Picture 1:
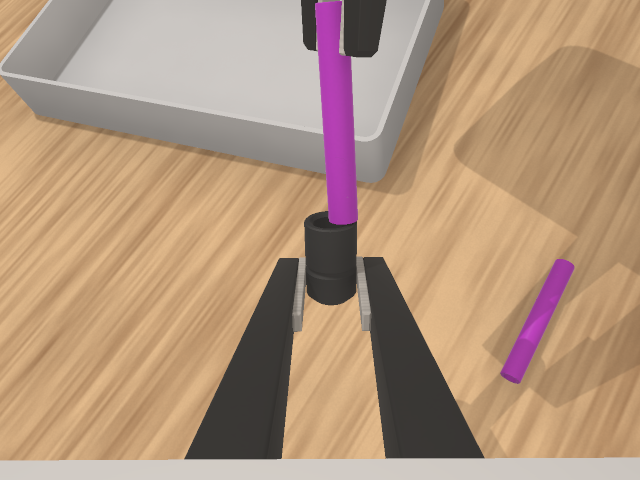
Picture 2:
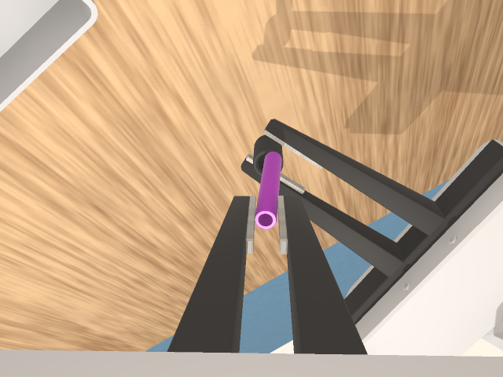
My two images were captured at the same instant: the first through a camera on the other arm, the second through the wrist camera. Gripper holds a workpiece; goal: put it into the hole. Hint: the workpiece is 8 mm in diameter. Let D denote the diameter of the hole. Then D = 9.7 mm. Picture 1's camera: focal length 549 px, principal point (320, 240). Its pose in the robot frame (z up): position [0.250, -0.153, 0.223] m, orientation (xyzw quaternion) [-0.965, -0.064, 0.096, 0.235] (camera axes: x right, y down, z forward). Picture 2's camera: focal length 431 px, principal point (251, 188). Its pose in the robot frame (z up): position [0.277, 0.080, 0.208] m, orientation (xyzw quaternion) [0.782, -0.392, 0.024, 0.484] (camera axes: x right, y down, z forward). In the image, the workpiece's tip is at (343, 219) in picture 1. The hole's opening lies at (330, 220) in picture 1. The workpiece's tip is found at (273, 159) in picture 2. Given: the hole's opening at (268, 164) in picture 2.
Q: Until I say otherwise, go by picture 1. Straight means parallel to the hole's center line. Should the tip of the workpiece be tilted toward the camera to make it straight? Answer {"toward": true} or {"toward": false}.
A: {"toward": false}
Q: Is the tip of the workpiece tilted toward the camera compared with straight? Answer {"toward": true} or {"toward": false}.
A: {"toward": true}
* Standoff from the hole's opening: 0.4 mm
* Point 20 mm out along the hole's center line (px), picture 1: (329, 148)
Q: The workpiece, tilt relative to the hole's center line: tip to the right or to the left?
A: Right
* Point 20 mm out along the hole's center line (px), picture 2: (268, 182)
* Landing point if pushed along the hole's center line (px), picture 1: (343, 220)
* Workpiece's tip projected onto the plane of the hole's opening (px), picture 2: (273, 159)
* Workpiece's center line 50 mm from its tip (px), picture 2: (266, 213)
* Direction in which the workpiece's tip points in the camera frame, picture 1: [0.07, 0.92, 0.38]
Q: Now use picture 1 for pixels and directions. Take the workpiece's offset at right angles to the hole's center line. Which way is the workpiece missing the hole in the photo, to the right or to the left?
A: It's missing it to the right.
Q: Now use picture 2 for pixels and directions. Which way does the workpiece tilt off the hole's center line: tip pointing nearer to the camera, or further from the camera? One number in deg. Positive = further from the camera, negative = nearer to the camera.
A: -1
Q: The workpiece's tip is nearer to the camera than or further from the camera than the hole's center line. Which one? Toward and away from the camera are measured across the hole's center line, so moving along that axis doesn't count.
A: Nearer
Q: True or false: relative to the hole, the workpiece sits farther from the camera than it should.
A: False
